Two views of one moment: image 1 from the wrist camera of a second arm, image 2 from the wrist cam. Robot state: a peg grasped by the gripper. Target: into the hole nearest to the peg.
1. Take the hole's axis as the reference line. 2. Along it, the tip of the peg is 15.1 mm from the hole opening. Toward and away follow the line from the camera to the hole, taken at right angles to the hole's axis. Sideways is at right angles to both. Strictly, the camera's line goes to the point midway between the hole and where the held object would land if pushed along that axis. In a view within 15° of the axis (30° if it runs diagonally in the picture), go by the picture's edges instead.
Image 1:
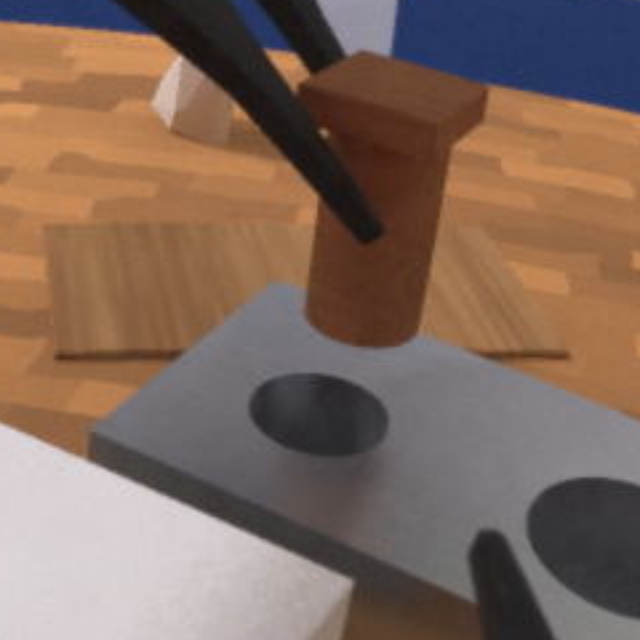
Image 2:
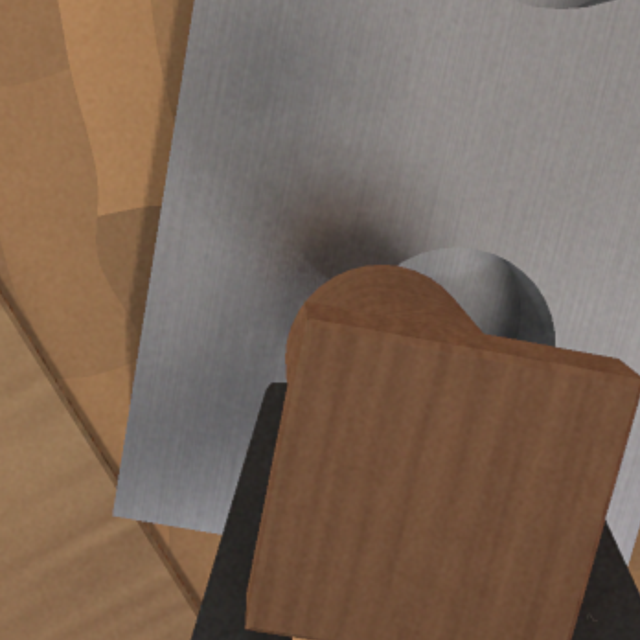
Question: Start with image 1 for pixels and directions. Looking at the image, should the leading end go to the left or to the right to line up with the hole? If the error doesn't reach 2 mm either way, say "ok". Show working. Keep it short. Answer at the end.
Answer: Leading end at (361, 317), hole at (319, 413)
Gap along the axis ≈ 15.1 mm
Pushed straight in, it lands at (349, 387)
Its miss has a component of 25.7 px to the right
Scale that way ≈ 5.52 px/mm
Offset = 25.7 / 5.52 = 4.7 mm
So: left
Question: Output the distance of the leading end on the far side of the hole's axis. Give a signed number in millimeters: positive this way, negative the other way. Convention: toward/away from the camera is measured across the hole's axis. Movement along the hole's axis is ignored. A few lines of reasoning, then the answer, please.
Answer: Image 1: leading end at (361, 317), hole at (319, 413)
Image 2: leading end at (379, 358), hole at (452, 350)
Let g be the gap along the axis, d the offset away from image 1's camera, and s the offset to the right in image 1
s ≈ 4.7 mm
In image 1 it looks 18.0 mm out along the axis: 0.83 g + 0.56 d - 0.01 s = 18.0
In image 2 it looks -7.1 mm across the axis (right is positive): -0.91 d + 0.42 s = -7.1
Solving: g = 15.0 mm, d = 10.0 mm
So: +10.0
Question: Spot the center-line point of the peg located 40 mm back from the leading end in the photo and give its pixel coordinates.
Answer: (393, 106)
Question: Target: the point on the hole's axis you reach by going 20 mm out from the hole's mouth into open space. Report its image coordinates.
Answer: (334, 316)
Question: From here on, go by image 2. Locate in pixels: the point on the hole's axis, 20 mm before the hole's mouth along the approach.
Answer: (482, 395)
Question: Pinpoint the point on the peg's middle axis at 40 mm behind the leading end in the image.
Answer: (431, 489)
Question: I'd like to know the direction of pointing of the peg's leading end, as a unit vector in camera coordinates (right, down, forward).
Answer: [0.00, -0.26, 0.96]
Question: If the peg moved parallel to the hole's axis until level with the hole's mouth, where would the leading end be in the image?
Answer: (367, 327)
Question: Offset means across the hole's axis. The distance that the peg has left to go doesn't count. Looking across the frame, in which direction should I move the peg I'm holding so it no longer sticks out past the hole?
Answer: To the right.
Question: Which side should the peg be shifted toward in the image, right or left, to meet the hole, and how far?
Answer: Right, 7.8 mm
